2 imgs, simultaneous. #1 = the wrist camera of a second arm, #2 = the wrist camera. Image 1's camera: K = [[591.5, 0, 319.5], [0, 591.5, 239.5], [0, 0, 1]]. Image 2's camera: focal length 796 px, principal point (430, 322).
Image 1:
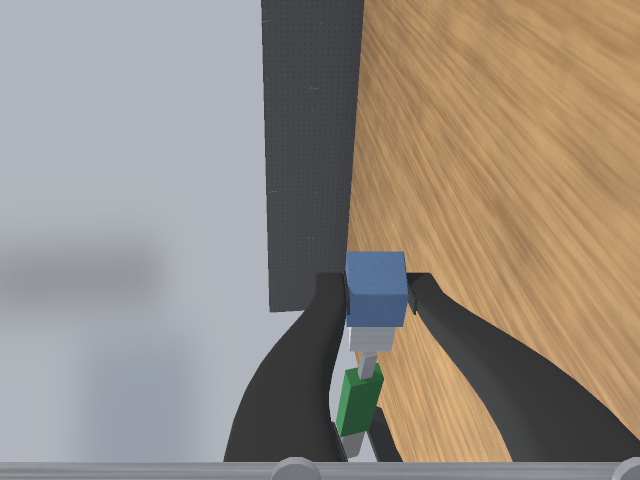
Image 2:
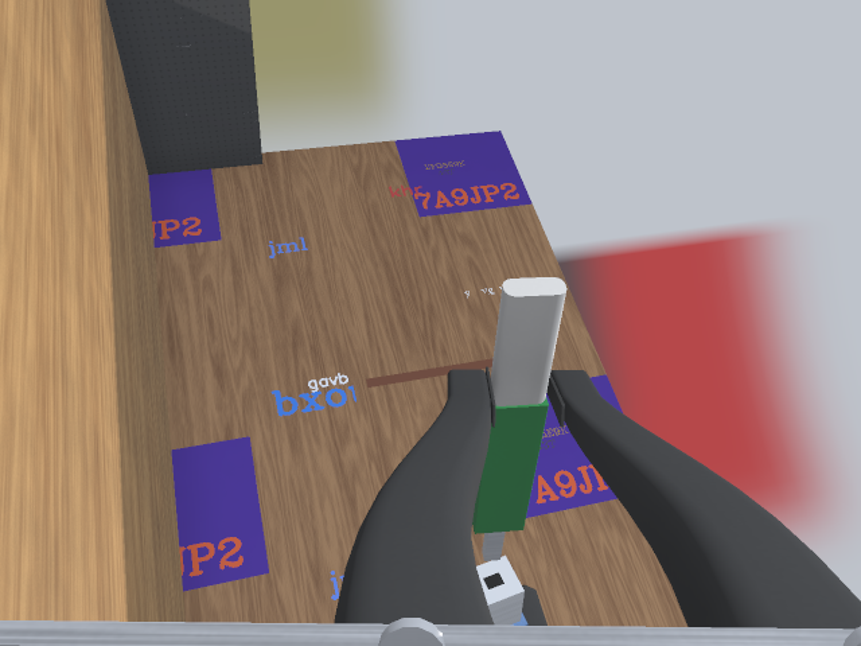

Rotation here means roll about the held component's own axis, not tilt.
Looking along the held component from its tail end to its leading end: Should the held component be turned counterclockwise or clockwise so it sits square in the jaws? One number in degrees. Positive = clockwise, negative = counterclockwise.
8
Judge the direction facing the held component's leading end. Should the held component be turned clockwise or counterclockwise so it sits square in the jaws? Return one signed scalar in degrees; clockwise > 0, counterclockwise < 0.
-8
